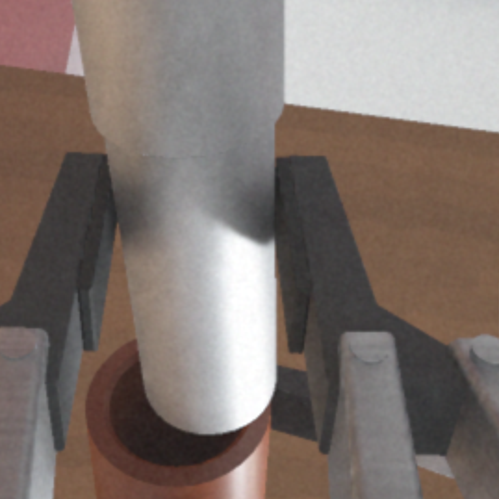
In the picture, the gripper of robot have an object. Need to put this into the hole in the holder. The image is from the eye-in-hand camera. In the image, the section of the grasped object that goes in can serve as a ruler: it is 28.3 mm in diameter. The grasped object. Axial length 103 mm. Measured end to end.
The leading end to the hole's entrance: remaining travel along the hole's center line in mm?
8.4 mm

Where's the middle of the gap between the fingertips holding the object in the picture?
(195, 184)

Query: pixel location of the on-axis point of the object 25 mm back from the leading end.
(203, 293)

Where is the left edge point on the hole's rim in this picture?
(109, 400)

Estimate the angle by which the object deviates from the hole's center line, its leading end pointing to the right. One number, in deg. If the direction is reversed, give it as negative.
3

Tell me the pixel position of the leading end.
(209, 374)

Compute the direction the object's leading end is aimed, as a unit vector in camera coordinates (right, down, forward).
[0.06, 0.83, 0.56]

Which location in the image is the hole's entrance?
(178, 399)

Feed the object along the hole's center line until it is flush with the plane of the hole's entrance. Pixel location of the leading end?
(209, 399)

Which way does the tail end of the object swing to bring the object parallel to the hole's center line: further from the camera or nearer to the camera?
Further
